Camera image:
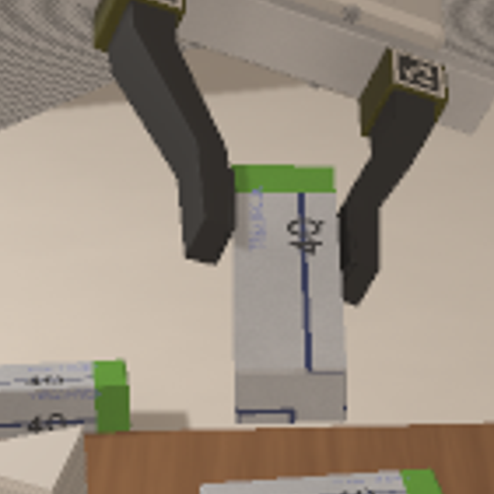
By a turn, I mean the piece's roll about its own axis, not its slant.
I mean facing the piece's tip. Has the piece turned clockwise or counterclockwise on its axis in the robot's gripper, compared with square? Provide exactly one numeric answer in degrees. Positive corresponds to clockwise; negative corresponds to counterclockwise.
-22

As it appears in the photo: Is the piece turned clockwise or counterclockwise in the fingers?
Counterclockwise

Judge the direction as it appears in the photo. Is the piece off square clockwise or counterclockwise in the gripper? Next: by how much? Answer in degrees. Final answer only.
Counterclockwise, 22 degrees
